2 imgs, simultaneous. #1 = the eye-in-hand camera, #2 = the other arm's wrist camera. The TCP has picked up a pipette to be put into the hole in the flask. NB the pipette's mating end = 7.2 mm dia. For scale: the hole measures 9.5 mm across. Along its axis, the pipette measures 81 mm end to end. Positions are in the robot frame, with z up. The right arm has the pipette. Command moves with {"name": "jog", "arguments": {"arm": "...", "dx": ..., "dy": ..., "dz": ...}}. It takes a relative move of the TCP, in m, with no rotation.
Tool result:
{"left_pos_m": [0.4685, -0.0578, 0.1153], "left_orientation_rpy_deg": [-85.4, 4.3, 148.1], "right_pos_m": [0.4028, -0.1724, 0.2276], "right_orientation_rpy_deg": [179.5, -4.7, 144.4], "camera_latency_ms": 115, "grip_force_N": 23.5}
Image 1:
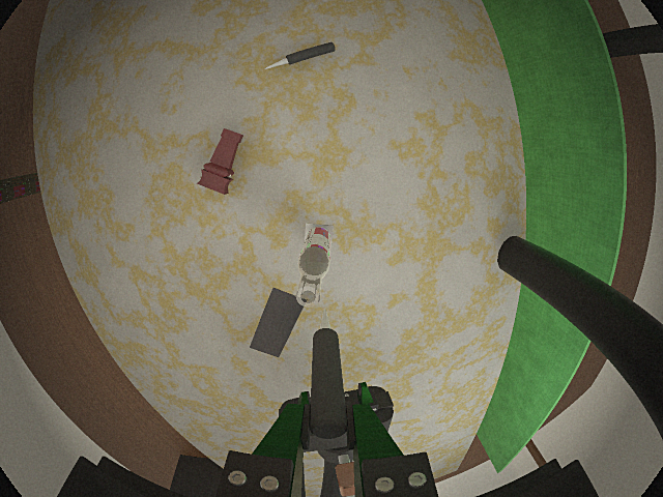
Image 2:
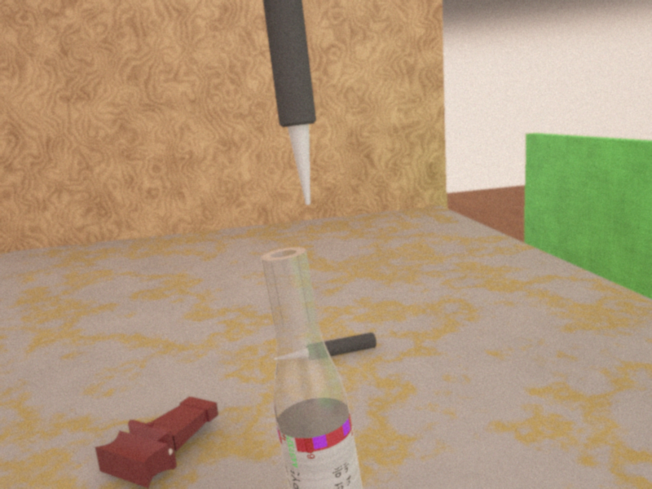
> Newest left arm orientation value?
[-85.4, 4.3, 148.1]
